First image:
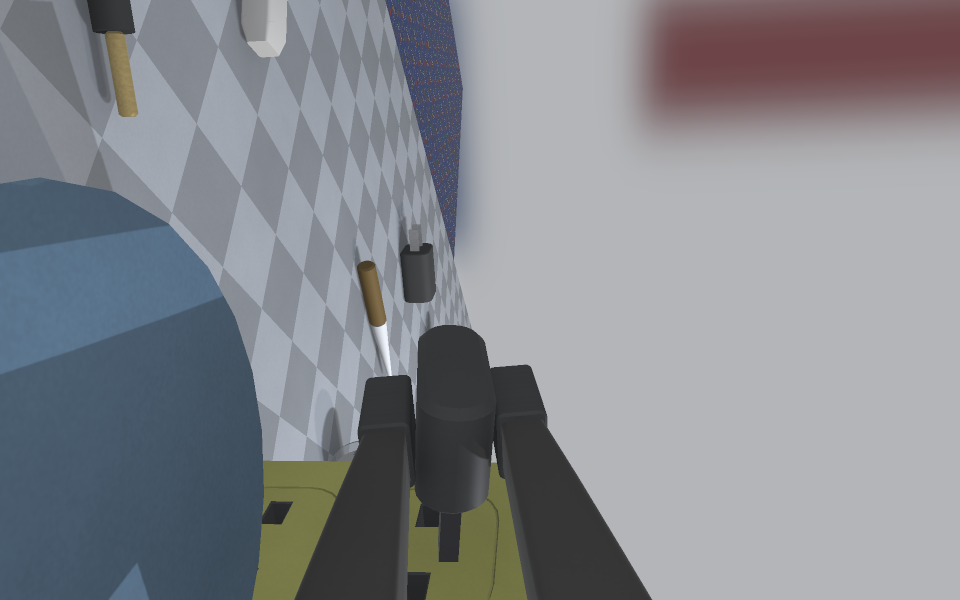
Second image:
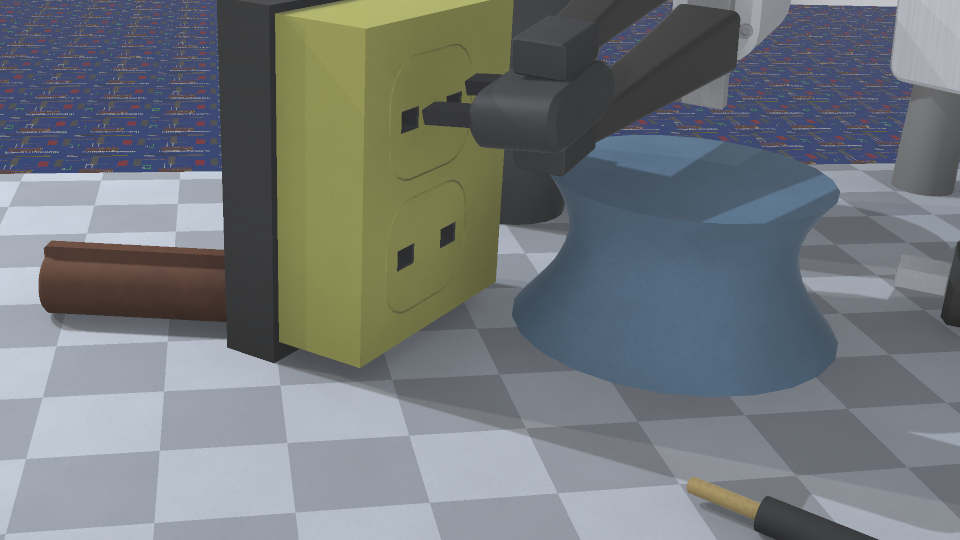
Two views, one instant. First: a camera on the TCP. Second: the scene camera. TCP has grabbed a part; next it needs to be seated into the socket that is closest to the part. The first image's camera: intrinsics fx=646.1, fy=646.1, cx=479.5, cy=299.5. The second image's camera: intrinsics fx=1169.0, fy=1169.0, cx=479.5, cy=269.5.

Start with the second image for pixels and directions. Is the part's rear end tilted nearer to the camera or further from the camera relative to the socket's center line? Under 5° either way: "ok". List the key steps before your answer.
If it were straight, the part would be seen about 60° from end-on
It's seen about 59° from end-on
Its rear end leans 60 - 59 = 1° nearer to the camera, so its leading end points further from the camera
Answer: ok

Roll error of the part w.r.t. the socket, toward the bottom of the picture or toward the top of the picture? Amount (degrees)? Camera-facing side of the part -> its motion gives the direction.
down, 9°

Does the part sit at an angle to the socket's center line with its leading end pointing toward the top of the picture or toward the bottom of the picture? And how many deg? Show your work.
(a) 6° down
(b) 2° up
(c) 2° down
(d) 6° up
Leading end at (449, 98)
30 mm back along its center line: (553, 104)
If it were straight, that would be at (552, 117)
The difference has a component of 13.6 px toward the top of the picture
At about 4.06 px/mm, that's 13.6 / 4.06 = 3.3 mm
Its rear end leans asin(3.3 / 30) = 6° that way, so its leading end points toward the bottom of the picture
Answer: a

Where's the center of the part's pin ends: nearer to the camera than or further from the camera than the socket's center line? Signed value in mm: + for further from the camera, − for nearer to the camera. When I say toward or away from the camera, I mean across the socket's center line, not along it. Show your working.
The second image: leading end at (449, 98), socket at (432, 111)
The first image: leading end at (446, 515), socket at (422, 548)
Let g be the gap along the axis, d the offset away from the second image's camera, and s the offset downward in the second image
s ≈ -4.4 mm
In the second image it looks 3.7 mm out along the axis: 0.86 g + 0.5 d = 3.7
In the first image it looks 6.1 mm out along the axis: 0.74 g - 0.59 d + 0.34 s = 6.1
Solving: g = 6.8 mm, d = -4.3 mm
Answer: -4.3
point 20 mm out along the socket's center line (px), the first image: (414, 475)
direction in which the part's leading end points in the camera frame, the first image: [-0.06, 0.92, 0.39]
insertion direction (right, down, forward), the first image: [0.05, 0.92, 0.38]
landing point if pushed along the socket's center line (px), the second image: (427, 93)
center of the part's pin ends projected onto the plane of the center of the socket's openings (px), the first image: (448, 539)

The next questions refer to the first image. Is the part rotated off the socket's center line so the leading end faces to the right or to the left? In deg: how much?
left, 6°

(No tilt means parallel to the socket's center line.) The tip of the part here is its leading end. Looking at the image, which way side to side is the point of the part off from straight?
Left
